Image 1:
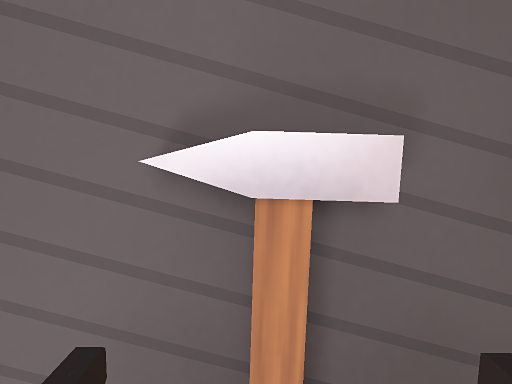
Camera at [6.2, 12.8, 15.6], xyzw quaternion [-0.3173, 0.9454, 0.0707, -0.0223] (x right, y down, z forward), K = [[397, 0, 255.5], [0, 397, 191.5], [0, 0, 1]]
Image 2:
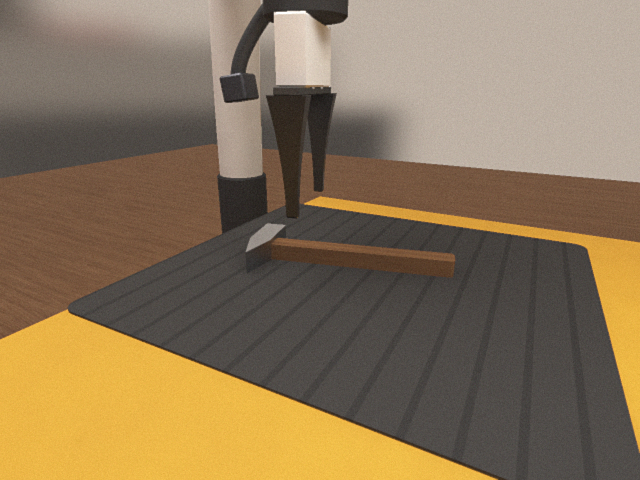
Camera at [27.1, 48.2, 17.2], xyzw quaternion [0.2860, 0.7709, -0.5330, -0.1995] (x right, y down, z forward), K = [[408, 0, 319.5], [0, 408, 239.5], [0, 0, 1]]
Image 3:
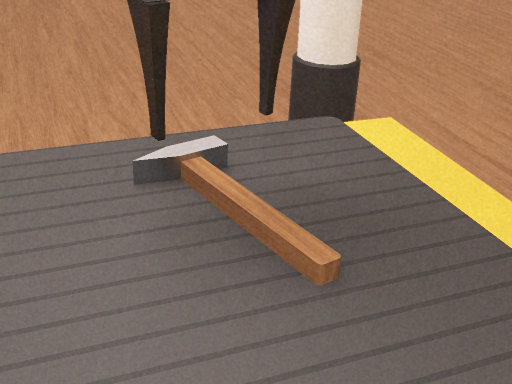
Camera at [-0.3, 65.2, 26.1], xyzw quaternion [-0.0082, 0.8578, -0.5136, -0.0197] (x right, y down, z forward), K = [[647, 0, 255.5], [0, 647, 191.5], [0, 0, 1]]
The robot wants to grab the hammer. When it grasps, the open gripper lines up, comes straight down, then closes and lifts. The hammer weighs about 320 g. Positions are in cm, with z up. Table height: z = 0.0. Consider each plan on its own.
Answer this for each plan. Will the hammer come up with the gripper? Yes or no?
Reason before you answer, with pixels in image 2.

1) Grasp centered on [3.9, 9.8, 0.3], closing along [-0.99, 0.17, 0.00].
Open fingertips: [214, 250] and [292, 234]
Their height above the table: 0.3 cm
Way in: clear.
The fingers overlap it by 1.9 cm from their tips.
They meet a corner or a slope.
That's too steep for friction to hold.
Answer: No

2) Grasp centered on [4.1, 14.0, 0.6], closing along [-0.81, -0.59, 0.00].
Open fingertips: [257, 268] and [287, 235]
Their height above the table: 0.6 cm
Way in: clear.
The fingers overlap it by 1.7 cm from their tips.
Width at the pads: 5.6 cm
Once gripped, the pads press on it about 10° from head-on.
Weight: about 320 g
Center of mass: [276, 245], 0.4 cm horizontally from the middle of where it's gripped
The pads can hold that.
Answer: Yes

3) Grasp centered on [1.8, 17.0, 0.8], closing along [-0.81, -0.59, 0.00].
Open fingertips: [295, 270] and [318, 236]
Their height above the table: 0.8 cm
Way in: clear.
The fingers overlap it by 0.9 cm from their tips.
Width at the pads: 2.0 cm
Once gripped, the pads press on it head-on.
Weight: about 320 g
Center of mass: [276, 245], 3.5 cm horizontally from the middle of where it's gripped
The pads can hold that.
Answer: Yes

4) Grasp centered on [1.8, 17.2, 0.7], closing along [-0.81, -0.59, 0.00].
Open fingertips: [297, 271] and [319, 237]
Their height above the table: 0.7 cm
Way in: clear.
The fingers overlap it by 1.0 cm from their tips.
Width at the pads: 2.0 cm
Once gripped, the pads press on it head-on.
Weight: about 320 g
Center of mass: [276, 245], 3.8 cm horizontally from the middle of where it's gripped
The pads can hold that.
Answer: Yes
